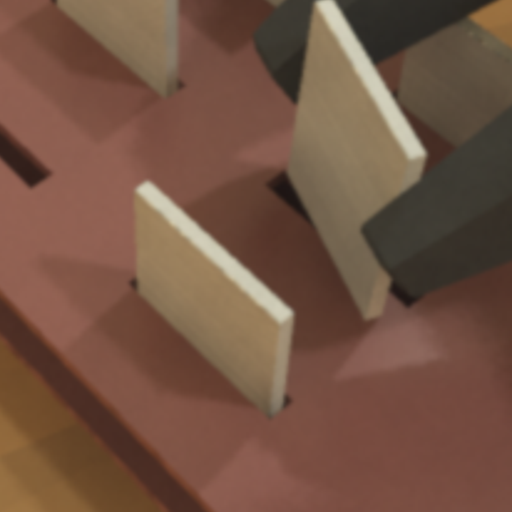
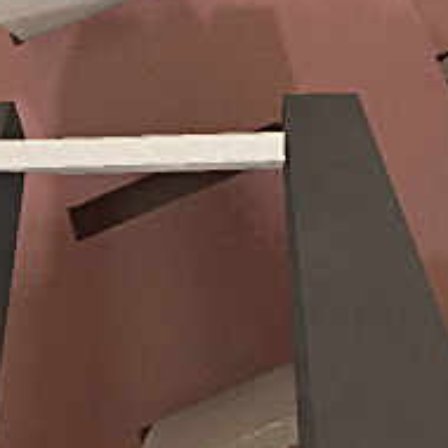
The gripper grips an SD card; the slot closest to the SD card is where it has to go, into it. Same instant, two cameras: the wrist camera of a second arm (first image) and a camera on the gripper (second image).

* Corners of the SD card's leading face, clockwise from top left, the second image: (68, 155), (280, 148), (281, 168), (67, 174)
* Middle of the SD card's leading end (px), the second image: (174, 161)
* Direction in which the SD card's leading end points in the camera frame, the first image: [-0.02, 0.58, 0.82]
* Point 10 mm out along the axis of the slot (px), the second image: (171, 176)
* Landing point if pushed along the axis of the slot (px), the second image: (174, 161)
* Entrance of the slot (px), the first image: (344, 236)

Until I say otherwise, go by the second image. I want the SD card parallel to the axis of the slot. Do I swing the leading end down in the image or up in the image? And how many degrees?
2° down

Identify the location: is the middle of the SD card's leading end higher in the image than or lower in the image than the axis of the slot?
Higher

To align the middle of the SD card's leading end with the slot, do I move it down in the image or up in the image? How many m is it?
0.0020 m down
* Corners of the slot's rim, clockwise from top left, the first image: (264, 184), (285, 169), (429, 291), (408, 308)
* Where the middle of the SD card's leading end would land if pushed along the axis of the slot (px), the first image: (332, 244)
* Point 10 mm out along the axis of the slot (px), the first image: (352, 188)
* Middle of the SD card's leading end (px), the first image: (332, 242)
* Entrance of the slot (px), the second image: (179, 180)

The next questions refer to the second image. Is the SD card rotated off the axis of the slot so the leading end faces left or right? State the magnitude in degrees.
1° right
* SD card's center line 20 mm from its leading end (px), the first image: (353, 143)
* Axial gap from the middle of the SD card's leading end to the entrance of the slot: 0.0004 m

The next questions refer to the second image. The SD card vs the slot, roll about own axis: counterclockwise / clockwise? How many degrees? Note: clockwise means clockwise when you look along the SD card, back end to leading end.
20° clockwise
